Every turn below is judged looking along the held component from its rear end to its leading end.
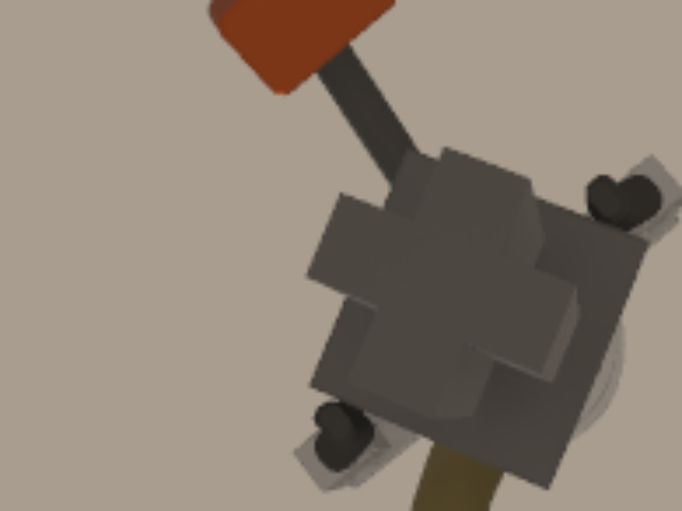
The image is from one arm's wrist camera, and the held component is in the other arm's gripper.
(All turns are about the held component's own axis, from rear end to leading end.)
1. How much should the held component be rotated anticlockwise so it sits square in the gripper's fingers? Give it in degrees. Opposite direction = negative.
28
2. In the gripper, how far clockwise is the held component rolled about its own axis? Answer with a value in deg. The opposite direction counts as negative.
28
